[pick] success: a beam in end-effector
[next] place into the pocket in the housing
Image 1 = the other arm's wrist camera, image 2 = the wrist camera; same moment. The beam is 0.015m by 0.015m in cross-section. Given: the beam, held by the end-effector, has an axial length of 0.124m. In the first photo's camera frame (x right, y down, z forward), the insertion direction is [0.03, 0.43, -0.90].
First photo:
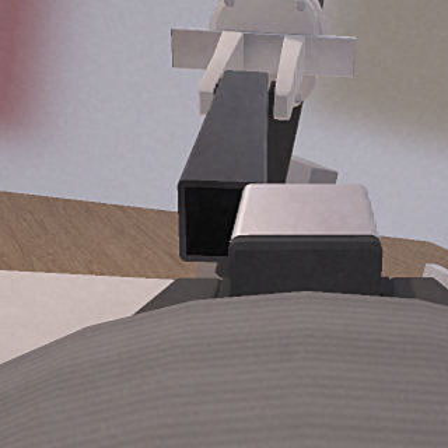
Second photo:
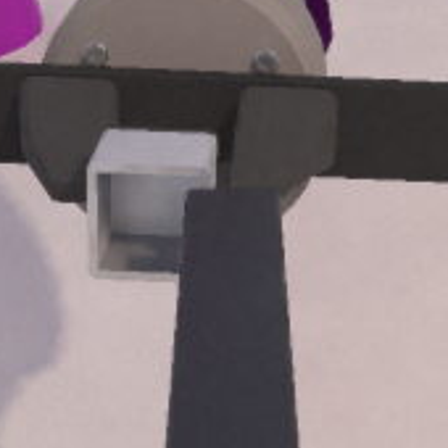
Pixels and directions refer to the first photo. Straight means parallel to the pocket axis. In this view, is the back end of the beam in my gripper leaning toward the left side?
Yes
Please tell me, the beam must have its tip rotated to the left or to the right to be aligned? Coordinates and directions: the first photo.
To the left.
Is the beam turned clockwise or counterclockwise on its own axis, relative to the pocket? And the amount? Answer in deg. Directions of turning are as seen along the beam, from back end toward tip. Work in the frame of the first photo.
Counterclockwise, 3 deg
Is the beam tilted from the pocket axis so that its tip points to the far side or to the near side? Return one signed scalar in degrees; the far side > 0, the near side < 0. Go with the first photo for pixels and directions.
-1
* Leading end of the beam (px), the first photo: (222, 222)
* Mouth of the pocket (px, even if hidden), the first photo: (305, 241)
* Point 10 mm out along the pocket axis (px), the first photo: (305, 219)
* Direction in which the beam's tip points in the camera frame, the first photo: [0.08, 0.42, -0.90]
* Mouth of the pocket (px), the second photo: (148, 224)
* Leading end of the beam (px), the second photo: (233, 232)
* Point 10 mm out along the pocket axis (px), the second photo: (142, 243)
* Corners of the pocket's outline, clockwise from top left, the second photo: (96, 172), (199, 176), (198, 274), (97, 270)
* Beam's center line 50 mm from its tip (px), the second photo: (234, 353)
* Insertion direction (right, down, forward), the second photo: [0.00, -0.43, 0.90]
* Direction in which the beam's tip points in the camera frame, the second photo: [-0.05, -0.45, 0.89]
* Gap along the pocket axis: 5.8 mm
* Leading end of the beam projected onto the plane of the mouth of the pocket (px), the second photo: (235, 221)
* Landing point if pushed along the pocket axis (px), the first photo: (218, 236)
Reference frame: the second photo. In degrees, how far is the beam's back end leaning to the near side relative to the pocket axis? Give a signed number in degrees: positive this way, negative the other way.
0
